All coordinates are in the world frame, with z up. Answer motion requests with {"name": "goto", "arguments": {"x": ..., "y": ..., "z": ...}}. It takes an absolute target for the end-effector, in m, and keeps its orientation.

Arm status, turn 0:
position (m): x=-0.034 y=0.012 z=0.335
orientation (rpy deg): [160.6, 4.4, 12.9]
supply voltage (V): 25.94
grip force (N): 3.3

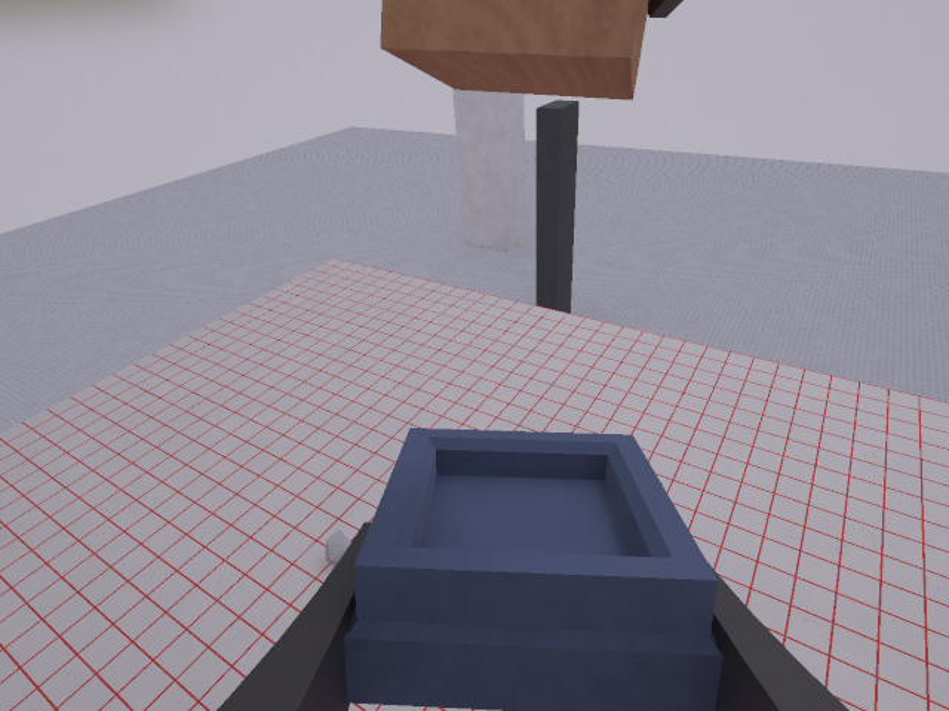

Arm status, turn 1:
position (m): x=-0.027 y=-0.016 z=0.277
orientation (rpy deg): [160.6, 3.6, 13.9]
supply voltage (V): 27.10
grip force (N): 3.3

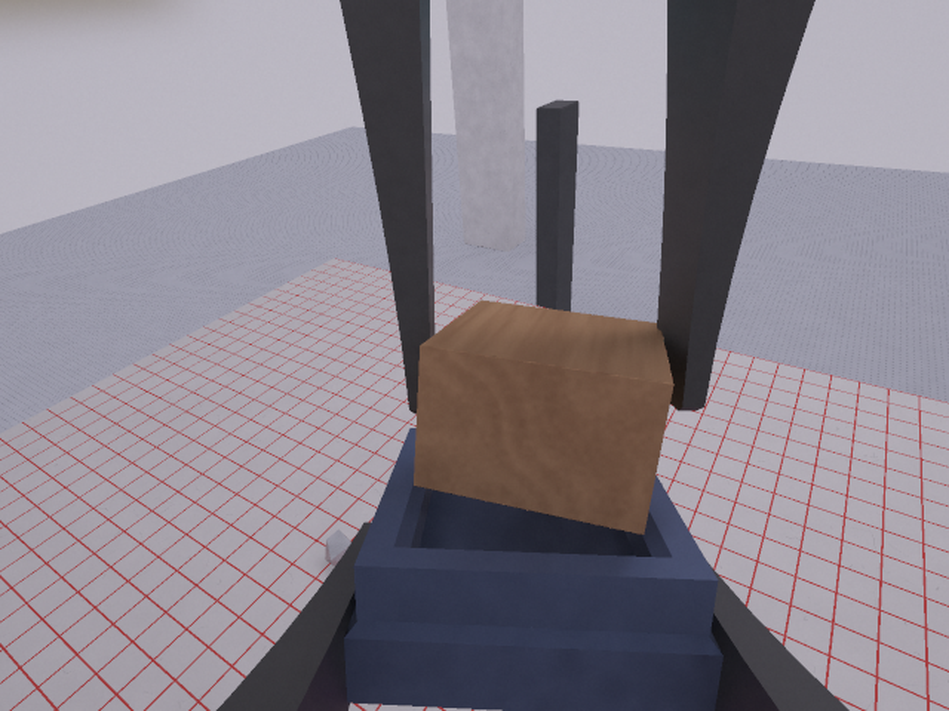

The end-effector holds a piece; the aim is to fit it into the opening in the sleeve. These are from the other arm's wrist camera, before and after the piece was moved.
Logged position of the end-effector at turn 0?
x=-0.034 y=0.012 z=0.335

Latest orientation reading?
[160.6, 3.6, 13.9]

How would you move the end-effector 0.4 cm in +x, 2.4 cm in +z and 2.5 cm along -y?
{"name": "goto", "arguments": {"x": -0.023, "y": -0.041, "z": 0.301}}
